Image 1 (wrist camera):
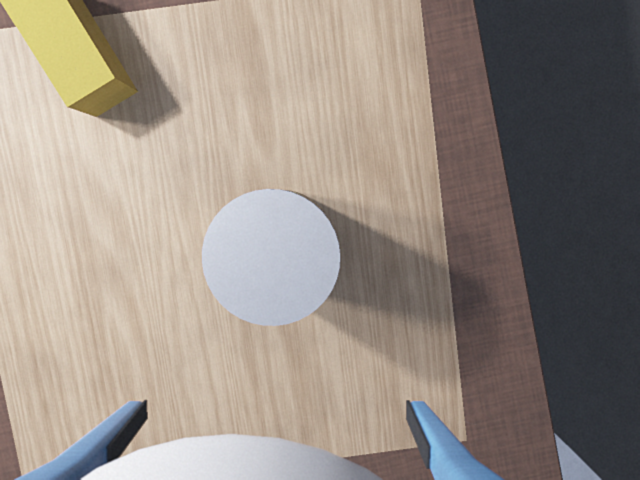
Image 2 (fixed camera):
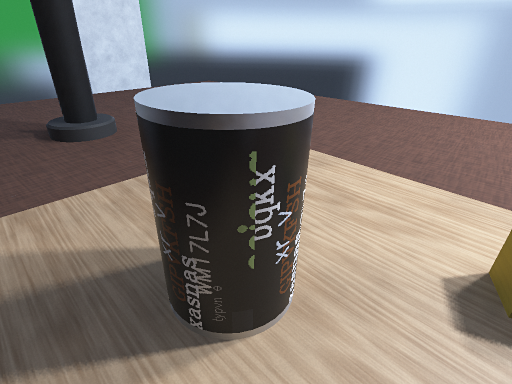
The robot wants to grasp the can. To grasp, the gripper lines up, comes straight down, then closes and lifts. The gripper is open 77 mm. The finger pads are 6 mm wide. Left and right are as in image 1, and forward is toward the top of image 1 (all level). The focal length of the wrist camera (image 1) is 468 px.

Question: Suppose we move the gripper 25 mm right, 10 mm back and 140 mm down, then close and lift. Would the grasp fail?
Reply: Yes

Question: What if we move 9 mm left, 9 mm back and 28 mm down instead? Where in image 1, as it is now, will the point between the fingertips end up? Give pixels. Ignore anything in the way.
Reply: (259, 398)

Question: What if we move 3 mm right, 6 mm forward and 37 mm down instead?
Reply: (291, 348)

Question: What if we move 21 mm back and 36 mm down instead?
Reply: (284, 417)
